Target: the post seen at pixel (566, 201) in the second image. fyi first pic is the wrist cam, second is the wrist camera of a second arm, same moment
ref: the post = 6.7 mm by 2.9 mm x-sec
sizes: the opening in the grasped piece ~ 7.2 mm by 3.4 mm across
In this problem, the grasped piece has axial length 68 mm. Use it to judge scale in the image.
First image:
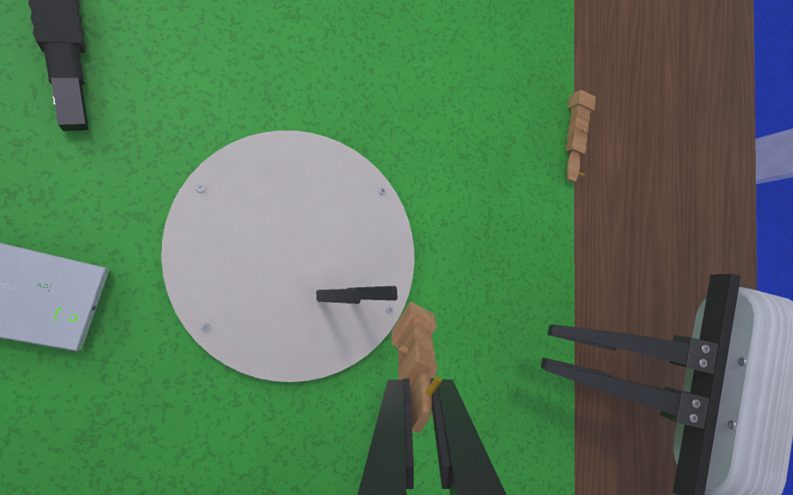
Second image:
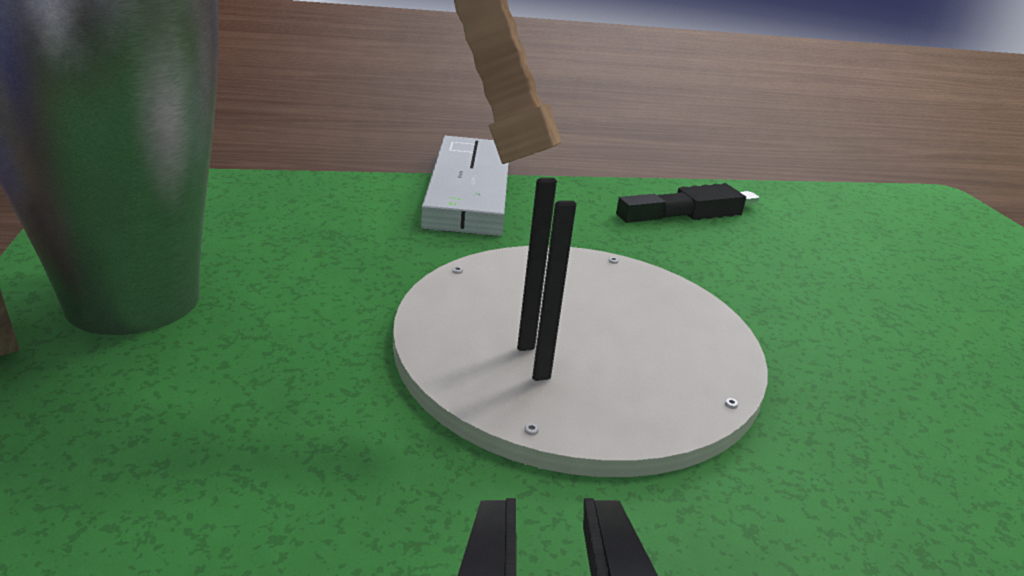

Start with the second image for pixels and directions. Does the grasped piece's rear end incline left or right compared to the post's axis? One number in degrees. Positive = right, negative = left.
-25.8
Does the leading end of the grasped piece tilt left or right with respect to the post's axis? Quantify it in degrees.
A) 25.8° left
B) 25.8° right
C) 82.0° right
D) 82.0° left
B
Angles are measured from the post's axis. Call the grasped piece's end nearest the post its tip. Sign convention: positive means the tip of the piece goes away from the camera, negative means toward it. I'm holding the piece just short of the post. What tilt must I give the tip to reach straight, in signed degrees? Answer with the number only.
16.9
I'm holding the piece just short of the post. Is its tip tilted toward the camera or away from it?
Toward the camera.
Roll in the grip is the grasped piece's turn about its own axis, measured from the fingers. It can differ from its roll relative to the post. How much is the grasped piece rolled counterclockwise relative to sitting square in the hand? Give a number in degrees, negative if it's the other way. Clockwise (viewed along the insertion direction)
-30.2
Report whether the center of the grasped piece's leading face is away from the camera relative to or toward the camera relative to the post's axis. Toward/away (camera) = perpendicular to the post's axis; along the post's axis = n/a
toward
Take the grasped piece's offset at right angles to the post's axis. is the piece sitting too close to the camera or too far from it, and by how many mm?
too close to the camera, 5.0 mm
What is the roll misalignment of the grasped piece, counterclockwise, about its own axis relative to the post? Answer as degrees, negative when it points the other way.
-30.2
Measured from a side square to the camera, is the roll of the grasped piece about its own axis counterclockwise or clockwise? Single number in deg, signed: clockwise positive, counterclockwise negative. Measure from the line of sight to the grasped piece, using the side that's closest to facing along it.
+15.1
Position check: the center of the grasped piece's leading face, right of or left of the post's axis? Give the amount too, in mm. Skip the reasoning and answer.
left, 11.3 mm
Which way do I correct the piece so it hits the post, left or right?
right
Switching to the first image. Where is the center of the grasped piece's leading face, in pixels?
[413, 323]
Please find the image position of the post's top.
[395, 293]
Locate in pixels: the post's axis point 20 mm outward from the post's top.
[414, 293]
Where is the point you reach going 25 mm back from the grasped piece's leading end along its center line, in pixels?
[415, 350]
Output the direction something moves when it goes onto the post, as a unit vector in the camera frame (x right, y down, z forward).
[-0.40, 0.09, 0.91]
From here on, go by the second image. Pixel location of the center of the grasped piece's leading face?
[532, 153]
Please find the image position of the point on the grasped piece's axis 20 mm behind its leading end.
[508, 83]
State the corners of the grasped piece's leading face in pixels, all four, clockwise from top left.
[501, 165], [512, 159], [562, 142], [553, 147]
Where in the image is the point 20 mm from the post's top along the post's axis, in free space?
[575, 136]
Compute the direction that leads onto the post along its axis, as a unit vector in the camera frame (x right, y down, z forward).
[-0.09, 0.86, 0.50]
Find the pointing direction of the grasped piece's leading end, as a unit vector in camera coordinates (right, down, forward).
[0.33, 0.92, 0.19]
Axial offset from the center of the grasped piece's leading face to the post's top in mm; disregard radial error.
15.3 mm
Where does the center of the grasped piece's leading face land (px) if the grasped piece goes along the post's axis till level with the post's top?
[526, 203]
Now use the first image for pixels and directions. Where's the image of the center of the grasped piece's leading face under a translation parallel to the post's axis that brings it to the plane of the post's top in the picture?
[397, 321]
